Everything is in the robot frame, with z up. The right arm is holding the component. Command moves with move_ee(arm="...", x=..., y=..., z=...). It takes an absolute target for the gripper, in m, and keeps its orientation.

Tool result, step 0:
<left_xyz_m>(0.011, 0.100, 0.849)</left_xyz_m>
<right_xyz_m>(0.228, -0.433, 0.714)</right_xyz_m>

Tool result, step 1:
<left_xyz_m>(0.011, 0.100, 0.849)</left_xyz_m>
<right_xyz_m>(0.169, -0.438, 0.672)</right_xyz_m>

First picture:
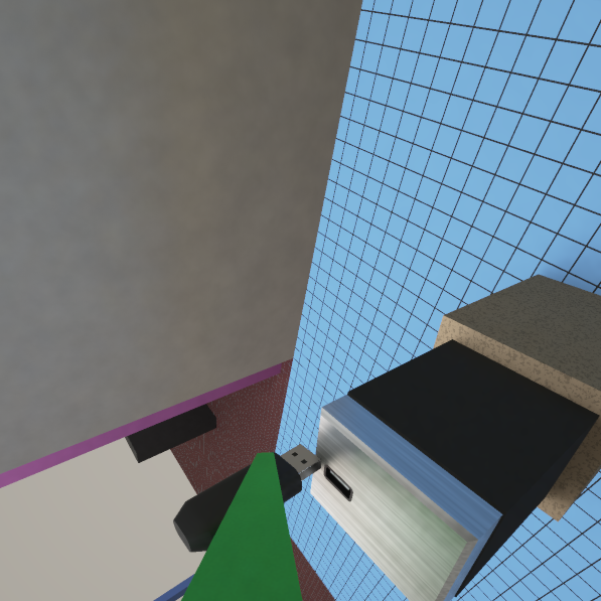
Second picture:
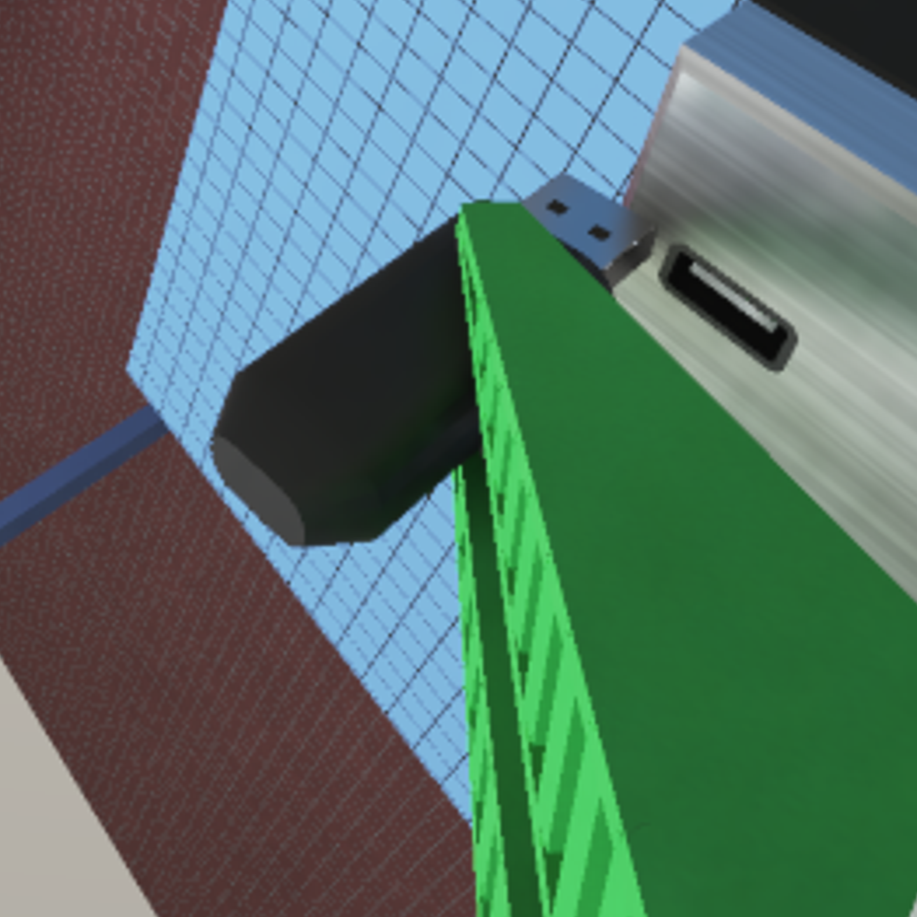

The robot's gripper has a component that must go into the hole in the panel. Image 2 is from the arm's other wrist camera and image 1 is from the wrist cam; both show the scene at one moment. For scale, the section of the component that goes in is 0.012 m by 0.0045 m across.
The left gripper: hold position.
move_ee(arm="left", x=0.011, y=0.100, z=0.849)
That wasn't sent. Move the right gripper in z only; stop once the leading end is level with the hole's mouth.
move_ee(arm="right", x=0.169, y=-0.438, z=0.672)
